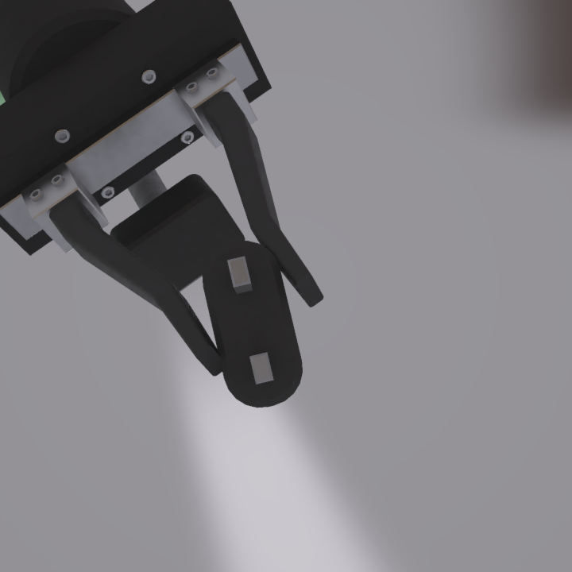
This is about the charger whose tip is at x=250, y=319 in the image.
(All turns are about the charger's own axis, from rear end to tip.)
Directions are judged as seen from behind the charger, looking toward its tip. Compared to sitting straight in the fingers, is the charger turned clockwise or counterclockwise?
counterclockwise

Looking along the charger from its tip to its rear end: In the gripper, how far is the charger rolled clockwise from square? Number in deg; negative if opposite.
22

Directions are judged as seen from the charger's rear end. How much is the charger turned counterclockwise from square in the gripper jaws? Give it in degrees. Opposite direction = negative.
22
